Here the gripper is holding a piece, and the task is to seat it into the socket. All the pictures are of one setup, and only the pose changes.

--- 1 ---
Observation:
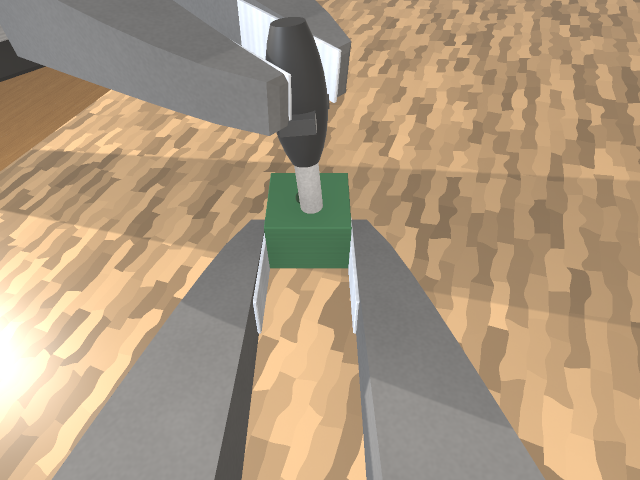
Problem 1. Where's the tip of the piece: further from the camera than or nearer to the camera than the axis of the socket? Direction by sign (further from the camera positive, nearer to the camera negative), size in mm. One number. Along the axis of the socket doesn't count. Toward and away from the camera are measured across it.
-4.2
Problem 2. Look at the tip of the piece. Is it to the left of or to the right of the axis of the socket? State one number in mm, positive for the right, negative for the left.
+1.0
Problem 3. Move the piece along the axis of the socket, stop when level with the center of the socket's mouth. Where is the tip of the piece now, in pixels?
(311, 208)
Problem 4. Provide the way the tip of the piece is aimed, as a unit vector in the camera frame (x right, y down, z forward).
[0.09, 0.74, 0.67]

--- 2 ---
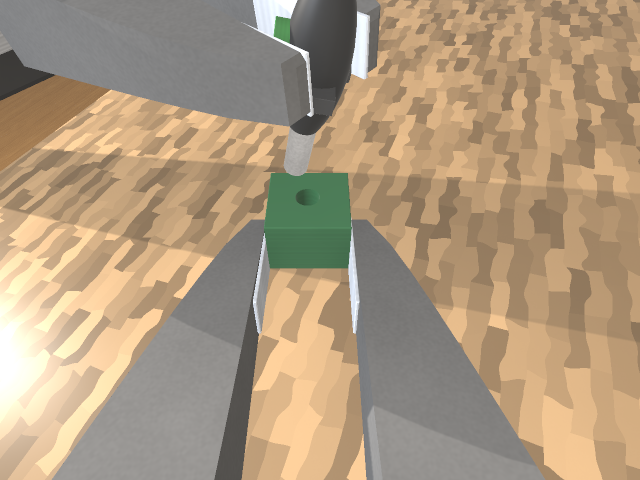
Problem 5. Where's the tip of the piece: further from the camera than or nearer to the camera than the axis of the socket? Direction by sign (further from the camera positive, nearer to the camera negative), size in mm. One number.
-1.5
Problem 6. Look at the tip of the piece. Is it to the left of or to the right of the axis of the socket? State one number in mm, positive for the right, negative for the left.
-2.7
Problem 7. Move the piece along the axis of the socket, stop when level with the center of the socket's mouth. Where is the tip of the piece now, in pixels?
(297, 201)
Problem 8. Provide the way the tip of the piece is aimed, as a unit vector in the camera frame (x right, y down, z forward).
[-0.18, 0.51, 0.84]

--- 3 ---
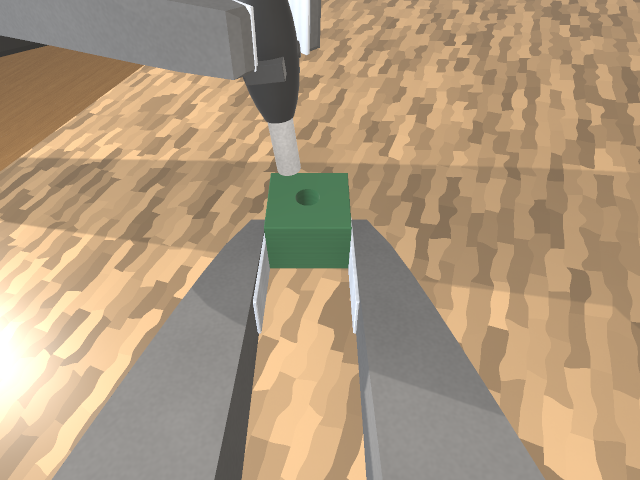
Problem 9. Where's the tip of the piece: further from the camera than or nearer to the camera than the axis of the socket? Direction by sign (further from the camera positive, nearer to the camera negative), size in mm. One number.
-0.5
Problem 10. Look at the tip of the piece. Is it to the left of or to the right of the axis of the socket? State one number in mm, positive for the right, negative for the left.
-4.2
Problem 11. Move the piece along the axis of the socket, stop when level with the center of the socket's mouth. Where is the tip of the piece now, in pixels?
(291, 199)
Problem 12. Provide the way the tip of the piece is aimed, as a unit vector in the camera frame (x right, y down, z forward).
[0.11, 0.73, 0.67]

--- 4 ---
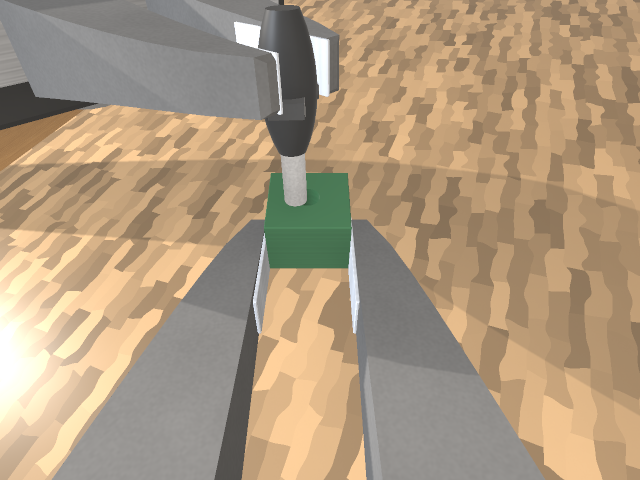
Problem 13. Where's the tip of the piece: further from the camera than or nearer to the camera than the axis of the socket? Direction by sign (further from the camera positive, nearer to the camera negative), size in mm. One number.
-3.0
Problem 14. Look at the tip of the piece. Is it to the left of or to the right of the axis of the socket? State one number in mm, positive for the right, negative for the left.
-3.0
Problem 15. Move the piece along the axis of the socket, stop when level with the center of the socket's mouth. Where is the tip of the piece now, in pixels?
(296, 205)
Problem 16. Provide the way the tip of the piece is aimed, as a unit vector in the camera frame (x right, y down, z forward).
[0.02, 0.78, 0.62]

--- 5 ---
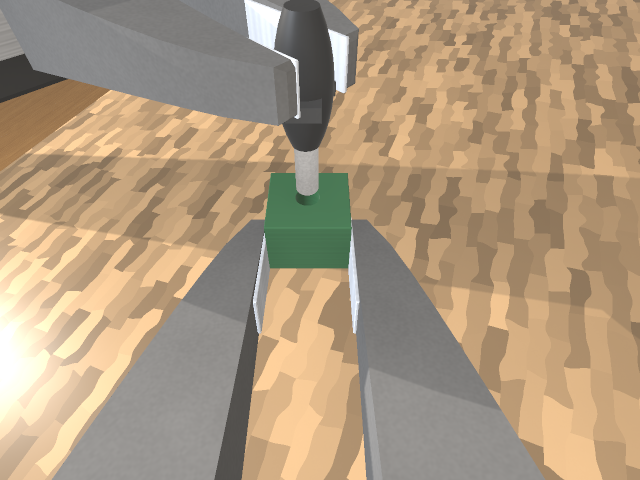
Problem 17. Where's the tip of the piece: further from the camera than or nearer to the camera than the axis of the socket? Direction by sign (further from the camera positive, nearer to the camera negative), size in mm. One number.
0.0
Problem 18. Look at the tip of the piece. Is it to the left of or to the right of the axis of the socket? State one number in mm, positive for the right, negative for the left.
0.0
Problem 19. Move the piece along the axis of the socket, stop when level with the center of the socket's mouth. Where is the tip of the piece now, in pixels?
(307, 197)
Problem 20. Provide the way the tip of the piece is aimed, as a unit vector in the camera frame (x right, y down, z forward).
[0.00, 0.66, 0.75]
